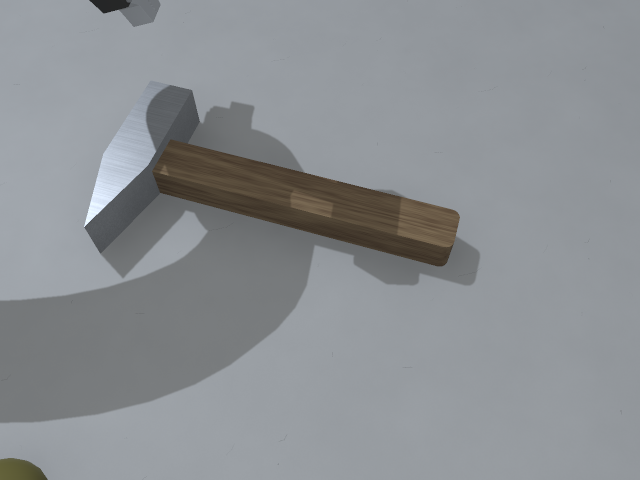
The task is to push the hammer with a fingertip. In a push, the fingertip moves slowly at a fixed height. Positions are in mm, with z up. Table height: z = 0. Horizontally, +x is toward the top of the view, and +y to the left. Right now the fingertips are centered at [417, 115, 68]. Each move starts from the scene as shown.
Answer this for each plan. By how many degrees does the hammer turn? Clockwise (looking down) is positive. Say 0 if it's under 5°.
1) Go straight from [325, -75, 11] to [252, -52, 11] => 21
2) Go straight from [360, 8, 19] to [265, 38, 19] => 39
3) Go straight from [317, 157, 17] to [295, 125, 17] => -20
